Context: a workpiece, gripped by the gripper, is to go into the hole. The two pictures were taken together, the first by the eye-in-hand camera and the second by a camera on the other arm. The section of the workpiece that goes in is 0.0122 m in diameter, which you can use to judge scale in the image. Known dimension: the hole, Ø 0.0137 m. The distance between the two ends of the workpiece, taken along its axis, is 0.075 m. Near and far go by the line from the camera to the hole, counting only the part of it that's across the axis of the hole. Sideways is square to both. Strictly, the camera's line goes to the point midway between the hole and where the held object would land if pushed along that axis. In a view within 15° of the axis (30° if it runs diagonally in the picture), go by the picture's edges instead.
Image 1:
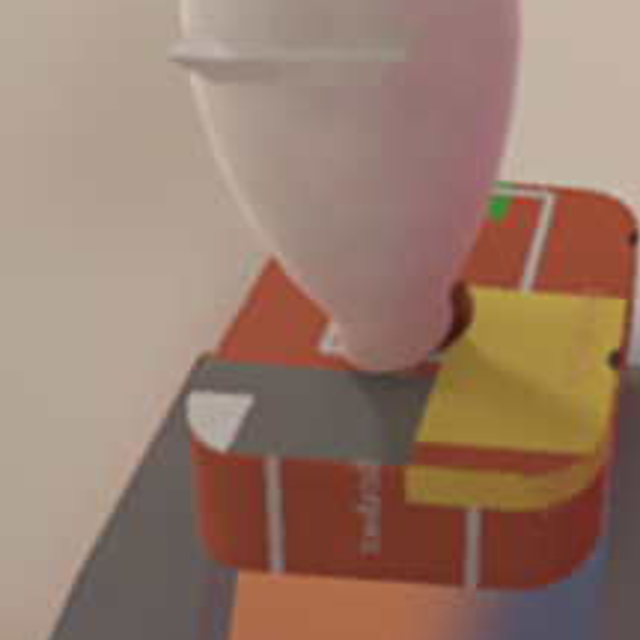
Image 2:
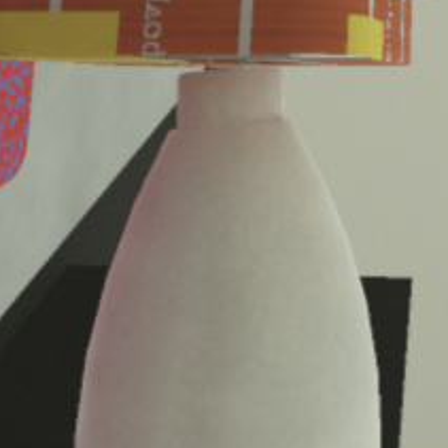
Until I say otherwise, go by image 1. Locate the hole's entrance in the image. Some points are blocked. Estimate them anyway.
(415, 312)

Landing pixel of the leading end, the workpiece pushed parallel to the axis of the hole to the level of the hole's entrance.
(395, 338)

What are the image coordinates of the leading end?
(395, 329)

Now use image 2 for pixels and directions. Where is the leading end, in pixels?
(231, 70)

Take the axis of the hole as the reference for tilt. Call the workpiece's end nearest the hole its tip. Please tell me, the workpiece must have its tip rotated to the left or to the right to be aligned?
To the right.

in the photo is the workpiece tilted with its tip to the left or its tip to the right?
left

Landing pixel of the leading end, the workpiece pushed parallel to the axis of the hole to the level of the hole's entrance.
(231, 60)

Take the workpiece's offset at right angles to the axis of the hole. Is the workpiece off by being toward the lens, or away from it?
Toward the lens, 4.0 mm.

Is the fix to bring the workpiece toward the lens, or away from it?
Away from the lens, 4.0 mm.

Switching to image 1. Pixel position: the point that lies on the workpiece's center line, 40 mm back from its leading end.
(362, 17)

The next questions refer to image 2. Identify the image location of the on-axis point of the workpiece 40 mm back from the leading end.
(236, 423)

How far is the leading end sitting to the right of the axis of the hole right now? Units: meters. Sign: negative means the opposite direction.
-0.0005

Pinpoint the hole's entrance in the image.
(235, 61)

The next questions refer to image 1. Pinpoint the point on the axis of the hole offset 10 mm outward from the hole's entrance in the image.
(415, 242)

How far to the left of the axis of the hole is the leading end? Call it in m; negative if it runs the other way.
0.0021

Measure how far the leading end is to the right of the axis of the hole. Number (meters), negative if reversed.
-0.0021
